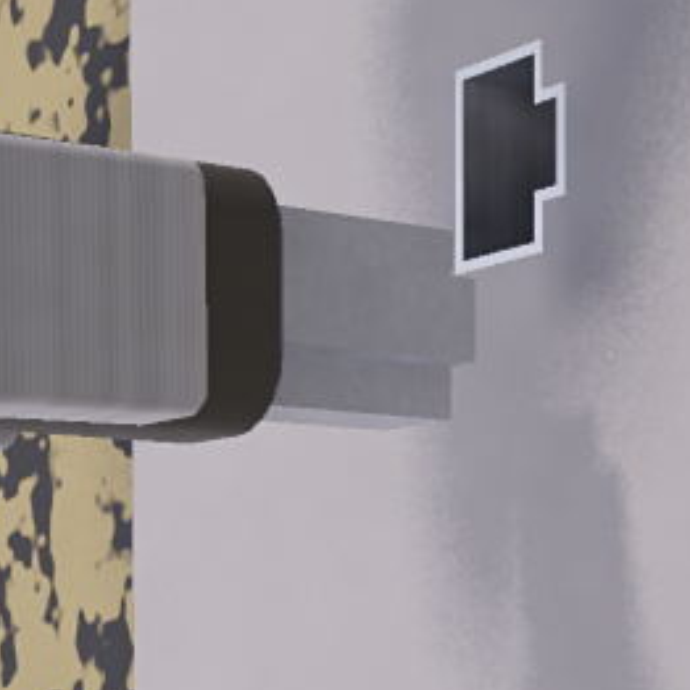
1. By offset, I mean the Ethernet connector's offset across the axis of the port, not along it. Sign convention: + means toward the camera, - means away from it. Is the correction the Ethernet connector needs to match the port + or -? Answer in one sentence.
The correction is -.
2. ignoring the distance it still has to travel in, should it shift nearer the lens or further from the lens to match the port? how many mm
further from the lens, 7.6 mm
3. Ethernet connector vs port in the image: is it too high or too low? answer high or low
low
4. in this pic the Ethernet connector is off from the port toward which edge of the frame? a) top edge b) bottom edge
b
